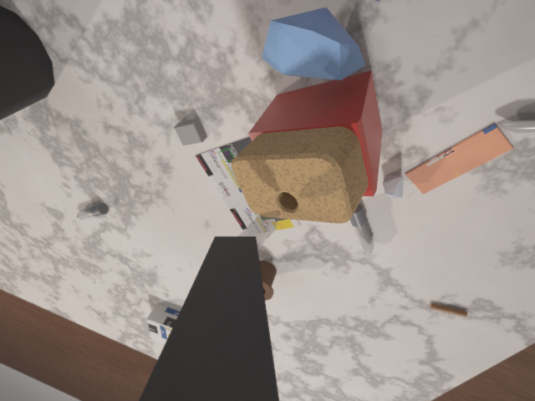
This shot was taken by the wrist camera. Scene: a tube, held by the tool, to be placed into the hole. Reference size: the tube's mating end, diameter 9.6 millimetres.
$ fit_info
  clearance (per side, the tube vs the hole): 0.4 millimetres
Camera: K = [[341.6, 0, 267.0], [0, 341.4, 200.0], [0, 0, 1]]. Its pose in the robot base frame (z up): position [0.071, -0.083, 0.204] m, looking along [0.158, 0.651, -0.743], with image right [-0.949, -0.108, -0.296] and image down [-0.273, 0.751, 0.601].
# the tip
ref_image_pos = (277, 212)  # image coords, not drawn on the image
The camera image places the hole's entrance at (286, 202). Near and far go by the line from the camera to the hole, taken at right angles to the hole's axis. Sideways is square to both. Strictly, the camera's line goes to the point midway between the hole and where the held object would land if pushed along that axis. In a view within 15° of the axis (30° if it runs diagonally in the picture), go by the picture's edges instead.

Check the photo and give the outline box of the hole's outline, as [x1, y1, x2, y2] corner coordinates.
[276, 193, 296, 211]
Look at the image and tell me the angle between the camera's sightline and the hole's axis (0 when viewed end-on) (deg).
50°
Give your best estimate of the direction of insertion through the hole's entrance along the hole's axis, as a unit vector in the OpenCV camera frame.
[0.49, -0.61, 0.62]
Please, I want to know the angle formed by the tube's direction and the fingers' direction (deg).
35°
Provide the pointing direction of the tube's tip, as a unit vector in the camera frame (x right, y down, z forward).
[0.57, -0.54, 0.62]
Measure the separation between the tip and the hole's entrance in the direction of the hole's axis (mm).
8 mm
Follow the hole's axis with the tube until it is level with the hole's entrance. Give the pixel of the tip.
(285, 202)
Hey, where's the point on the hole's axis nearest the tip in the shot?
(279, 212)
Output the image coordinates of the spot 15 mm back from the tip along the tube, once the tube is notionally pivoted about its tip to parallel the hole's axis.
(261, 234)
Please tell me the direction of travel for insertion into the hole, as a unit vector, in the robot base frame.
[-0.20, -0.10, -0.97]
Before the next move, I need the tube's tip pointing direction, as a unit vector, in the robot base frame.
[-0.30, -0.06, -0.95]
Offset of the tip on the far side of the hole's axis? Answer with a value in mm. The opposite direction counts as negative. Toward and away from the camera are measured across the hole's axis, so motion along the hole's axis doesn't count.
0
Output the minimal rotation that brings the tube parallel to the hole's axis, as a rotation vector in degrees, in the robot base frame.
[-2, -6, 1]
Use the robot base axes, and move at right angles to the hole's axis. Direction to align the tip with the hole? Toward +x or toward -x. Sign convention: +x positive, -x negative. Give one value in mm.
-1
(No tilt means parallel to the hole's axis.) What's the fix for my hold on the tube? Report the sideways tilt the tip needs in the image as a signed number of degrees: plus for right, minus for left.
-6°
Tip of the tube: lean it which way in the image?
Left
